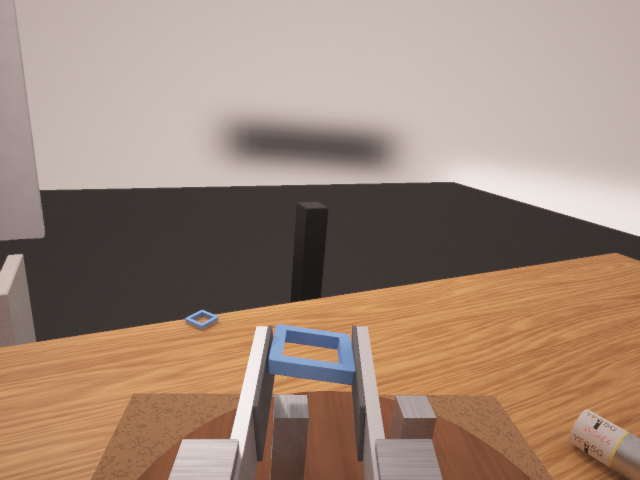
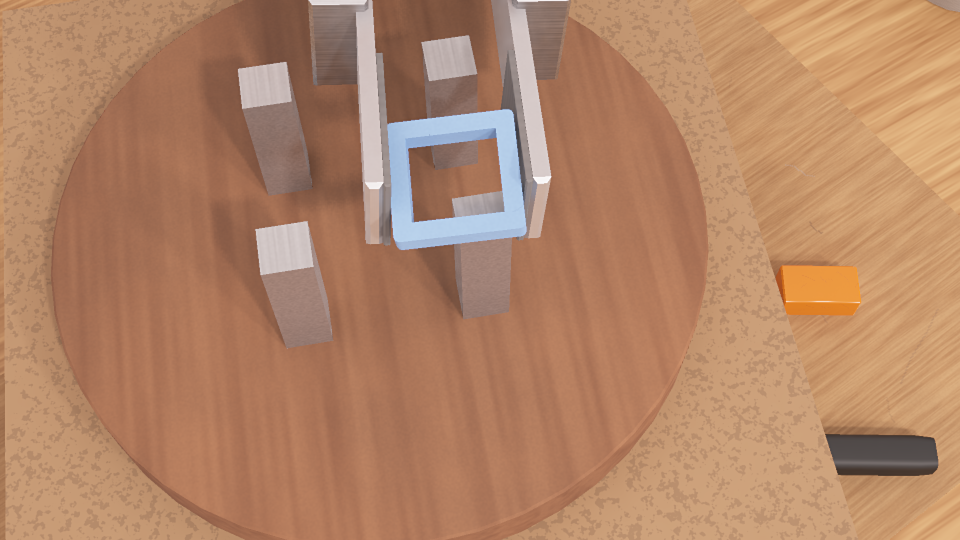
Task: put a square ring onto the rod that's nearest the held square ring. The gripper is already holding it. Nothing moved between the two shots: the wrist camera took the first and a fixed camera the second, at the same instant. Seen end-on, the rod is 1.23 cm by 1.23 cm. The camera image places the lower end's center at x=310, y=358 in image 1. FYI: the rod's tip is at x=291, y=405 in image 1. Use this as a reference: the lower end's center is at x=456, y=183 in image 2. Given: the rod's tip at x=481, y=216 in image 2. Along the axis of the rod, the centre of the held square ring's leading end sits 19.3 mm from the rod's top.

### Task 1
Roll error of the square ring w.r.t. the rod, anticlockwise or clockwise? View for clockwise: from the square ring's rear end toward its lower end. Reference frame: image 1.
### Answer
Clockwise

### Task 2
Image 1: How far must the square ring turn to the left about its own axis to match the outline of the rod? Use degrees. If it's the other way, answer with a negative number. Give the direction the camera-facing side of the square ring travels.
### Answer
-5

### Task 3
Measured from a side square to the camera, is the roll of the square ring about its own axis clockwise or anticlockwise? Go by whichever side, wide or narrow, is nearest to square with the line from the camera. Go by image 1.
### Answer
Anticlockwise

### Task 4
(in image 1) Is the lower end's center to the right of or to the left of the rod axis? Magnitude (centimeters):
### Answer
0.58 cm right

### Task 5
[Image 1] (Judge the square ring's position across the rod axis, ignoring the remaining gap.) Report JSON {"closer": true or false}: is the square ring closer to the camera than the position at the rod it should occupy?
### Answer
{"closer": false}

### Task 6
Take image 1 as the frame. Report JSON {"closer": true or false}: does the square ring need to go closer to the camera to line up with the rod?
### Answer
{"closer": true}

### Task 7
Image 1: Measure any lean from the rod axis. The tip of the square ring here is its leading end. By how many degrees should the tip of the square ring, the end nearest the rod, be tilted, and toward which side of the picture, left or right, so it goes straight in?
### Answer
5° to the right

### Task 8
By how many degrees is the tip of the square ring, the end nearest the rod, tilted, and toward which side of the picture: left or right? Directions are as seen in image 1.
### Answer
5° to the left

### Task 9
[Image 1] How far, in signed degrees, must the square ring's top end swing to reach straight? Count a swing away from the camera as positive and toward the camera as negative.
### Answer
-7°

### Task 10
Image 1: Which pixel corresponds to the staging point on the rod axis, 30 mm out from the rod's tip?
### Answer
x=296, y=334

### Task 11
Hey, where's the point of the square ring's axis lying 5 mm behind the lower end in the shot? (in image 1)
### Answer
x=312, y=345

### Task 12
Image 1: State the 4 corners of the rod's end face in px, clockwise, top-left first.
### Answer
x=274, y=394, x=306, y=394, x=308, y=417, x=273, y=417

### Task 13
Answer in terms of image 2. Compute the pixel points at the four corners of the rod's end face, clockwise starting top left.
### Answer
x=451, y=198, x=502, y=190, x=512, y=235, x=460, y=243

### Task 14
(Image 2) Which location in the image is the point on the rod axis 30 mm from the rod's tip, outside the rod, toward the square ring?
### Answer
x=481, y=148

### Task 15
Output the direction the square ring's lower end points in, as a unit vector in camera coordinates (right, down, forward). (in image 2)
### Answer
[0.08, 0.34, 0.94]

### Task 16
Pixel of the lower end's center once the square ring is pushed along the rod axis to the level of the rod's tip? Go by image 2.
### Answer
x=458, y=225

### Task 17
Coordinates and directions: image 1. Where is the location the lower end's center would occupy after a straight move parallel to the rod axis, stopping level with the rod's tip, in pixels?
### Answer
x=307, y=403

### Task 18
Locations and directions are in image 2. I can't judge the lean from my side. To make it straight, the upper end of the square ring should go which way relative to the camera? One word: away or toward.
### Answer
away

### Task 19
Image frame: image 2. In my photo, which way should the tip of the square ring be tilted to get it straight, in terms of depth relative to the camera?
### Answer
Toward the camera

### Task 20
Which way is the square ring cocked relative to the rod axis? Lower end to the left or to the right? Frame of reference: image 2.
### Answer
Right
